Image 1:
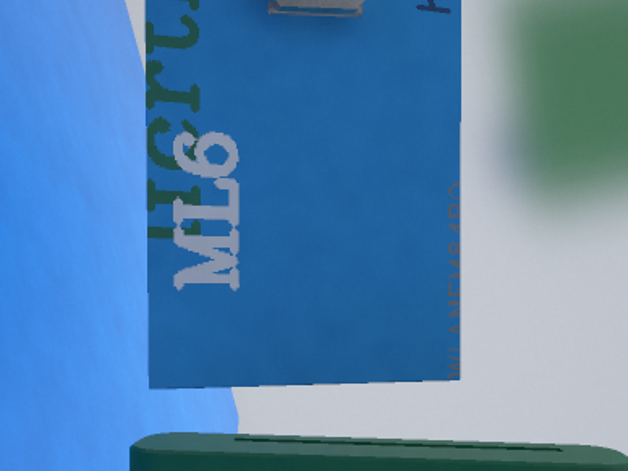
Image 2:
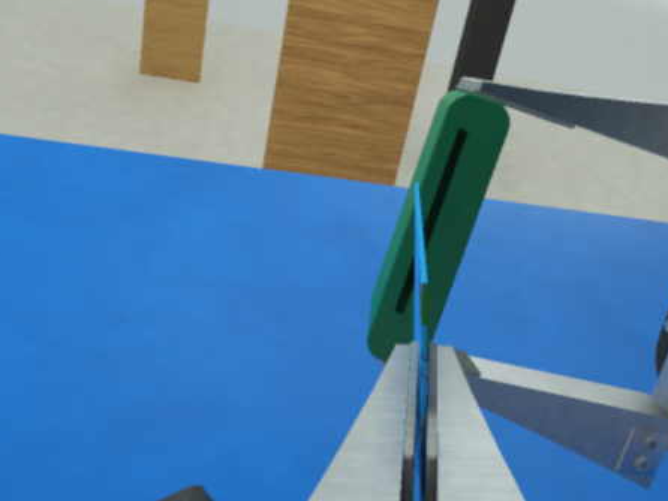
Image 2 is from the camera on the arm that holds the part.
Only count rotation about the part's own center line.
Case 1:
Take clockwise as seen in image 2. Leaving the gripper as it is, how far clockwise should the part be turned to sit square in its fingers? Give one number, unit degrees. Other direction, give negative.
2
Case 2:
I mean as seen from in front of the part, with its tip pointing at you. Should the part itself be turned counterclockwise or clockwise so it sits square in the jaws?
Counterclockwise
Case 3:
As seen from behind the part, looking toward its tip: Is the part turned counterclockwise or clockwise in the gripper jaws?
Counterclockwise
